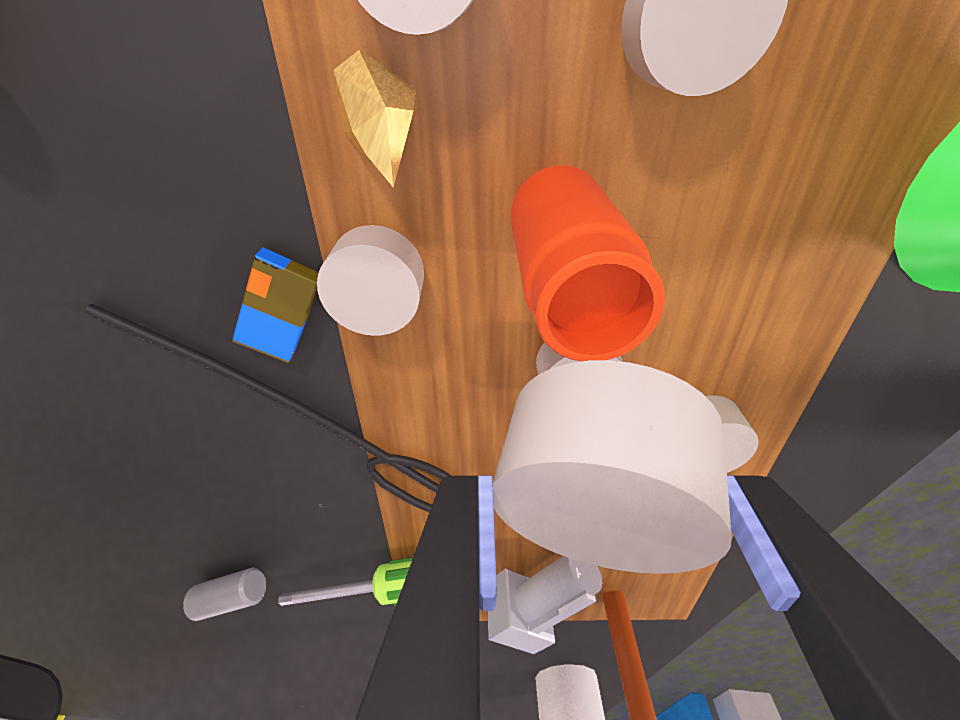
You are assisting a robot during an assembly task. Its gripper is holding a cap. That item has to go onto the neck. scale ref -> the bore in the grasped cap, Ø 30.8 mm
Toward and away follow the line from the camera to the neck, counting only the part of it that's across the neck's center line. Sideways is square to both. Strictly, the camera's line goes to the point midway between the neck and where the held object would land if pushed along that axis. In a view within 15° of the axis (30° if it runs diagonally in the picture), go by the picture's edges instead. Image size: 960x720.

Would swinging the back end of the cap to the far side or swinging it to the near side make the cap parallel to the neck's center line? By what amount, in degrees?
4 degrees to the near side
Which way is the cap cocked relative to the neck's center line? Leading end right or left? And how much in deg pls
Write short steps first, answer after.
Leading end at (611, 426)
10 mm back along its center line: (606, 476)
If it were straight, that would be at (626, 471)
The difference has a component of 21.8 px left
At about 6.31 px/mm, that's 21.8 / 6.31 = 3.5 mm
Its back end leans asin(3.5 / 10) = 20° that way, so its leading end points right
=> 20 degrees right
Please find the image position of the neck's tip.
(600, 312)
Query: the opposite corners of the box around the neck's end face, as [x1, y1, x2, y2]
[538, 255, 662, 361]
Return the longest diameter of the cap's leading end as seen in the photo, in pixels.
208
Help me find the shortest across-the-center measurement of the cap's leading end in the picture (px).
116
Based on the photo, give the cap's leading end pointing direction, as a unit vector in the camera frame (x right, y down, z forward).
[0.28, -0.72, 0.63]
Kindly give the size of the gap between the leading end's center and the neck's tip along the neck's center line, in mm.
32.0
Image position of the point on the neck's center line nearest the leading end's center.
(641, 407)
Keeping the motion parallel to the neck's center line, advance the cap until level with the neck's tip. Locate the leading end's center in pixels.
(578, 329)
